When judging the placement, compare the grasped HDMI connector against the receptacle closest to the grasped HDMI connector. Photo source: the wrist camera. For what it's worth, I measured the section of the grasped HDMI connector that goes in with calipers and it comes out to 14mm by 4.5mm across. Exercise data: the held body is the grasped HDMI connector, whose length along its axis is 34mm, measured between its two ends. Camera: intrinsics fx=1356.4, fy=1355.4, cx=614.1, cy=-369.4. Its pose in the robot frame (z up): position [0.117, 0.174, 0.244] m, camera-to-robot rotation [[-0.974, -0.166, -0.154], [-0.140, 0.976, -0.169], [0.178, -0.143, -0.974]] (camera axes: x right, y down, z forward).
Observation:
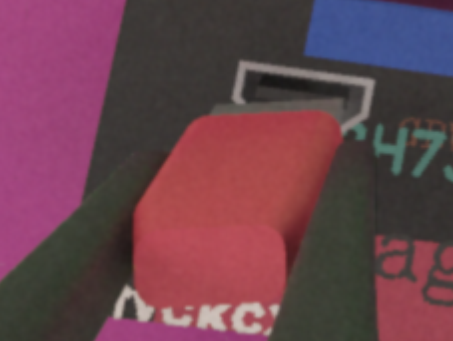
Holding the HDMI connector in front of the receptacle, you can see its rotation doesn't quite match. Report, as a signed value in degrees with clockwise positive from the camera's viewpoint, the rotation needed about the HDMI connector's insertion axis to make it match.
+12 degrees

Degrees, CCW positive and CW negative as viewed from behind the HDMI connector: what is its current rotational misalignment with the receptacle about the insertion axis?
12°

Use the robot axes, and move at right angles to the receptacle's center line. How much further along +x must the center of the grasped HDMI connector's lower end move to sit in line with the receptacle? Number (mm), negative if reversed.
-1.9

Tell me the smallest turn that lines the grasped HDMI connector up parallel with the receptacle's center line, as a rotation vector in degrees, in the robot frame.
[10, -5, 0]

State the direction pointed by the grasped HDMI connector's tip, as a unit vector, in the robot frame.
[-0.09, -0.17, -0.98]

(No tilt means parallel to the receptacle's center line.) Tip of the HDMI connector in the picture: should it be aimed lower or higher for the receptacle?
lower

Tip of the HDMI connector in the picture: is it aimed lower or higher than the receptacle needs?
higher

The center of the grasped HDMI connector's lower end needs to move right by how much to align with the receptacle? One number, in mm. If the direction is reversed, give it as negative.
+1.9

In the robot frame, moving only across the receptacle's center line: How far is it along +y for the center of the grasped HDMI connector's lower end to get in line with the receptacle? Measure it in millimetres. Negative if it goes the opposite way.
-0.2
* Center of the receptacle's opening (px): [302, 99]
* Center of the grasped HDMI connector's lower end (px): [280, 120]
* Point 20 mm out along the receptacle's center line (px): [293, 135]
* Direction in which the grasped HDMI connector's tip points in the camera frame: [-0.07, -0.01, 1.00]
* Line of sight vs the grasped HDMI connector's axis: 22°

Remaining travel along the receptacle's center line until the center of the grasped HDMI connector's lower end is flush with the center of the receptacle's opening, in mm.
Hard to tell when looking along the axis: probably 6 to 25 mm. A side view would settle it.
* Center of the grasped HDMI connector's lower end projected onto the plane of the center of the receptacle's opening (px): [286, 99]
